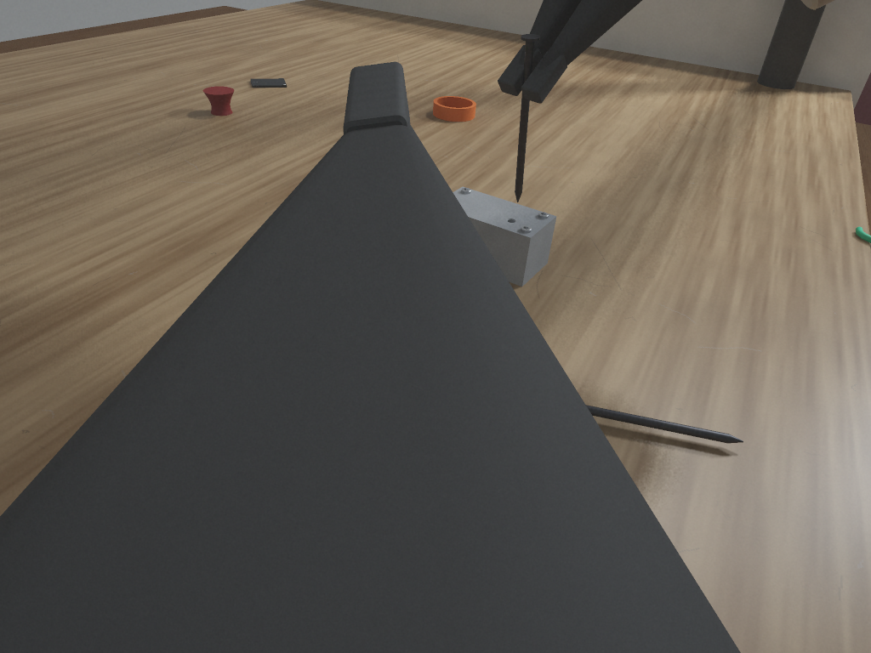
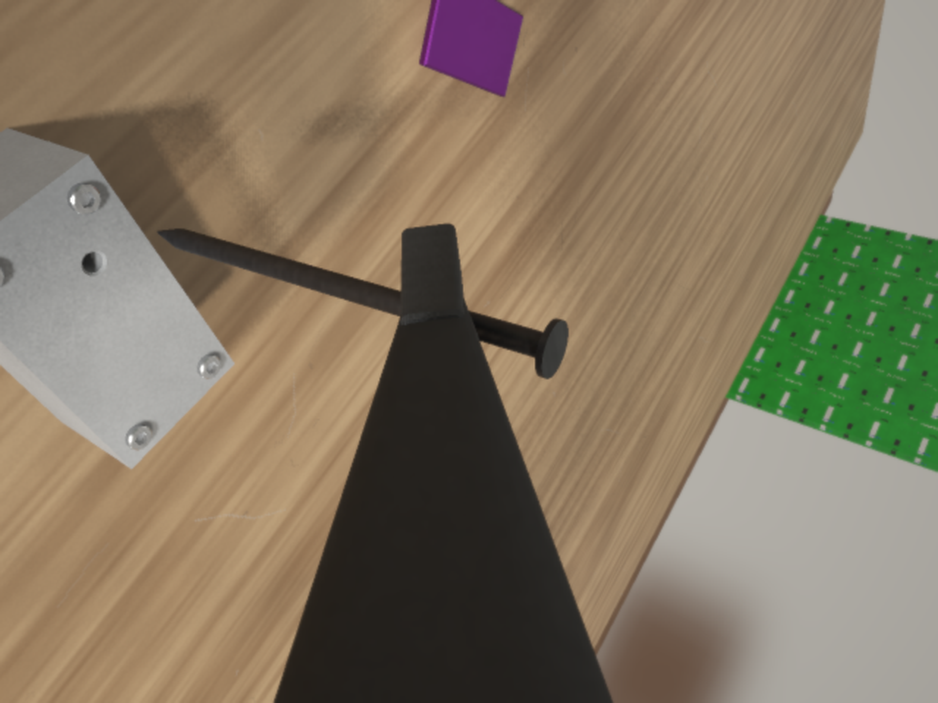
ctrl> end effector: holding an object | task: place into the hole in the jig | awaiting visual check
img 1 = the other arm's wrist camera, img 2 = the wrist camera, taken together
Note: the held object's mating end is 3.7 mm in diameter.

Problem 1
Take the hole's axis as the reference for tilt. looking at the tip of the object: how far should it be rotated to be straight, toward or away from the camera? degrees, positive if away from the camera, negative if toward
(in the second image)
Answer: +4.2°
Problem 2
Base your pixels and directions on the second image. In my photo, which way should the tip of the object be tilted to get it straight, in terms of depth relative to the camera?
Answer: Away from the camera
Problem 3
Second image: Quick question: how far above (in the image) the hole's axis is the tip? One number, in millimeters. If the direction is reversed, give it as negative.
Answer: 10
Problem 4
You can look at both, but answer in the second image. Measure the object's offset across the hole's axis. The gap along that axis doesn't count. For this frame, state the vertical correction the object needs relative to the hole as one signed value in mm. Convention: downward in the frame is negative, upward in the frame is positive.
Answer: -10 mm
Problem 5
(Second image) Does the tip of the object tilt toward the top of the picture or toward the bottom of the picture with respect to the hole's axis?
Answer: down
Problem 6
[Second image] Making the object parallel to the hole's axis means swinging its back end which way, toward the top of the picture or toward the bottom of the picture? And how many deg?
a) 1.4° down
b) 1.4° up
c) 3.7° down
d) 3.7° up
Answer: c
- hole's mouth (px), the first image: (511, 220)
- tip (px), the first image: (517, 202)
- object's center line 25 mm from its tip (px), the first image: (521, 154)
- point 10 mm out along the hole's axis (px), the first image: (513, 203)
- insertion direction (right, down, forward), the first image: [-0.07, 0.81, 0.58]
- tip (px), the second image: (158, 232)
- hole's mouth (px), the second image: (94, 263)
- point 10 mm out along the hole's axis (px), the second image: (124, 277)
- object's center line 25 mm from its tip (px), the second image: (262, 263)
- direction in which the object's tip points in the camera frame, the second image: [-0.86, -0.27, 0.44]
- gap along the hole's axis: 15 mm
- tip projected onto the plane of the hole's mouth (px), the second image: (110, 213)
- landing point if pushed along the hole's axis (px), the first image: (513, 229)
